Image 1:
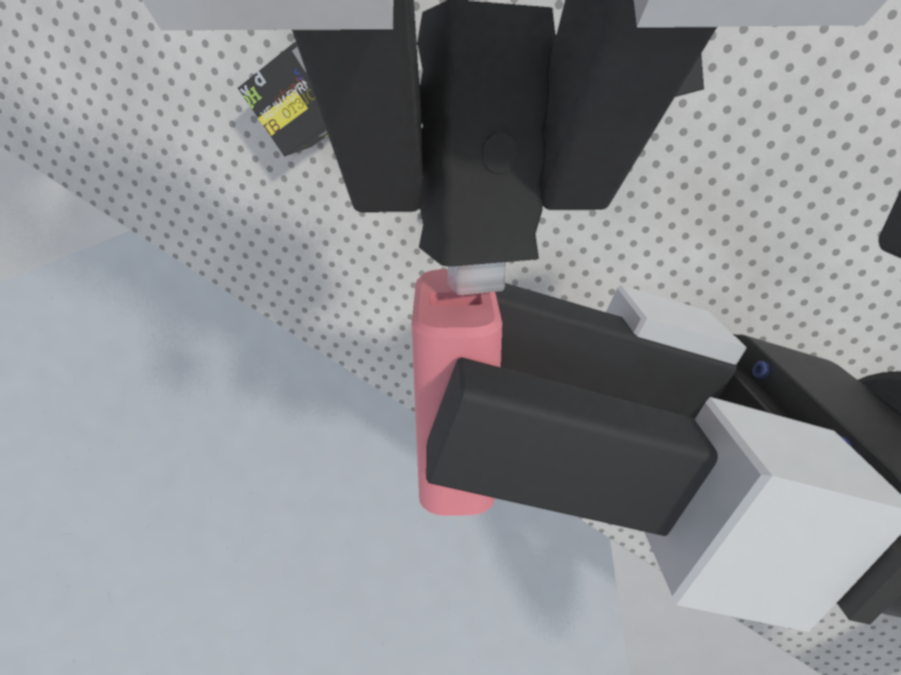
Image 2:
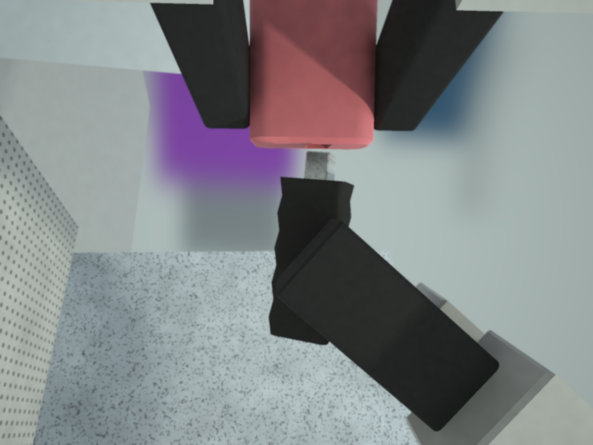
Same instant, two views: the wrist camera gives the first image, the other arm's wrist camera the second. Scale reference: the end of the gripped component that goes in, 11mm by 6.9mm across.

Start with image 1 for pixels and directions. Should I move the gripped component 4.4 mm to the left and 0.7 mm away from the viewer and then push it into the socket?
Not yet. Tilt the gripped component's rear end 4° toward the viewer, pivoting on its tip. Twist it 19° clockwise, as seen from its rear end. Then make that move, and push it straight in.
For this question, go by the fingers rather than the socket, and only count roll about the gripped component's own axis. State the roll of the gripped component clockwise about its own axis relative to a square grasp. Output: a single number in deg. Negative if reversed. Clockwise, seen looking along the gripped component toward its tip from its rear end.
-19
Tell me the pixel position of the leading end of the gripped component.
(475, 288)
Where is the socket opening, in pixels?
(455, 298)
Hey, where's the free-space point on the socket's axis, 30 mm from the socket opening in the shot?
(455, 156)
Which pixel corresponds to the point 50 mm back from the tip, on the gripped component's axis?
(484, 24)
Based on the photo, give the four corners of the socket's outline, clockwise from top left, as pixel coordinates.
(429, 292), (480, 291), (482, 304), (429, 305)
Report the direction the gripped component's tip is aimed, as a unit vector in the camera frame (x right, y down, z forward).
[-0.02, 0.92, 0.39]
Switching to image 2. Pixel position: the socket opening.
(317, 146)
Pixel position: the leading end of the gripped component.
(322, 154)
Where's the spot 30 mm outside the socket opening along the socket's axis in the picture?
(316, 244)
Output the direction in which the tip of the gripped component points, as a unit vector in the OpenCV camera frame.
[0.09, -0.99, -0.07]
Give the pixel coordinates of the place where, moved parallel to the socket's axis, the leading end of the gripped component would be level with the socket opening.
(322, 144)
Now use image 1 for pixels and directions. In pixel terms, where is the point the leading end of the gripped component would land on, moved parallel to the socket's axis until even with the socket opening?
(475, 299)
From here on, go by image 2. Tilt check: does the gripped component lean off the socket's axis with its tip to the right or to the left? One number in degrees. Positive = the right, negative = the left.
4
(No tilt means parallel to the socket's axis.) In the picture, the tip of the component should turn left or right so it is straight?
left
